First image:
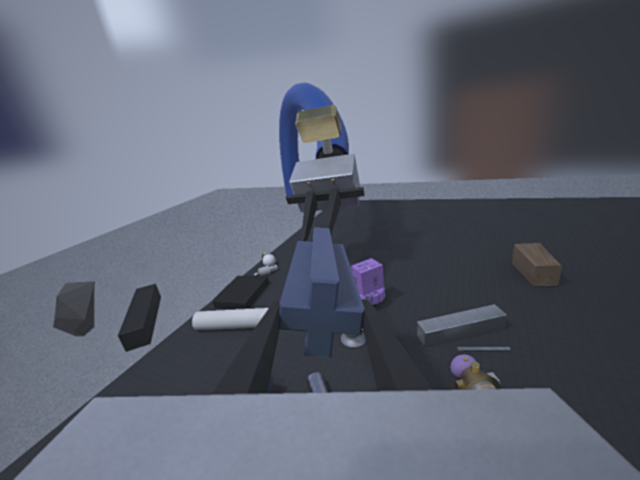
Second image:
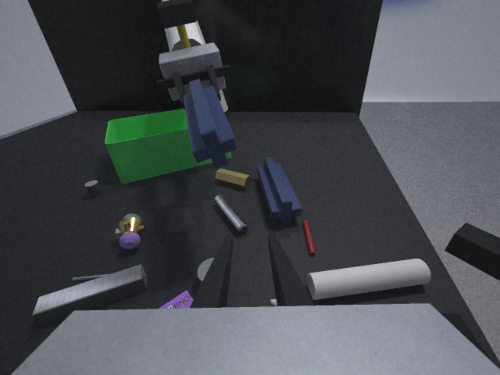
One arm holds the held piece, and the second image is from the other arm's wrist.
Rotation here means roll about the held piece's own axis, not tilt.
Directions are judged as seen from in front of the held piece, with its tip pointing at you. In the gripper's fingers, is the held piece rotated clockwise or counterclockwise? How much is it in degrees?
counterclockwise, 5.8°
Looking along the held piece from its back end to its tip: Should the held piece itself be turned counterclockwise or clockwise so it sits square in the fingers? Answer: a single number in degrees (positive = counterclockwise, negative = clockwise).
5.8
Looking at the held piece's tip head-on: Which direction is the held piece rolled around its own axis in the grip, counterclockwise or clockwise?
counterclockwise
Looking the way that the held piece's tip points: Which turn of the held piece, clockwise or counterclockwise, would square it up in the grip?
counterclockwise
